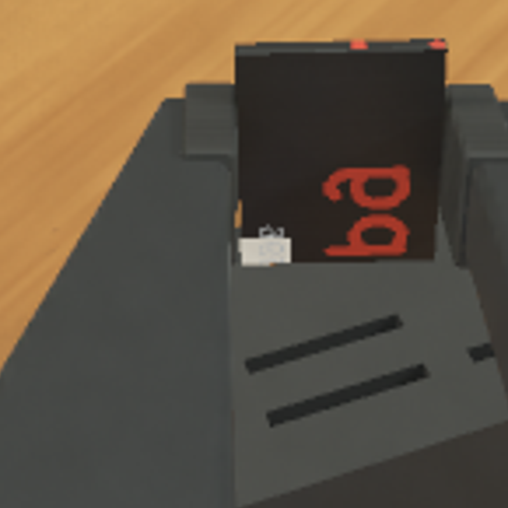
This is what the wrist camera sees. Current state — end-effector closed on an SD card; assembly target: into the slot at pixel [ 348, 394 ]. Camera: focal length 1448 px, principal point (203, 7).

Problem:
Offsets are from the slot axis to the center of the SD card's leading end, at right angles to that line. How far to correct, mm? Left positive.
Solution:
-2.0 mm

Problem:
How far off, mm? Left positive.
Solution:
2.0 mm

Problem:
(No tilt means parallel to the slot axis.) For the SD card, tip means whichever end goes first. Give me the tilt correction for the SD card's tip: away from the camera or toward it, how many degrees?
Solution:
Away from the camera, 10°

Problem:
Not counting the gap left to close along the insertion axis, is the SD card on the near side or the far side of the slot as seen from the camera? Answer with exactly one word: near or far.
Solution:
near

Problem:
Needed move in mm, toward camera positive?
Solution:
-2.9 mm

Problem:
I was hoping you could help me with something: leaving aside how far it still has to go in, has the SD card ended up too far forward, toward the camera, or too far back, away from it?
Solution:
forward

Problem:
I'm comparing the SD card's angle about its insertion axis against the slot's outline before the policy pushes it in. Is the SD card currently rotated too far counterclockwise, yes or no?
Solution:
No.
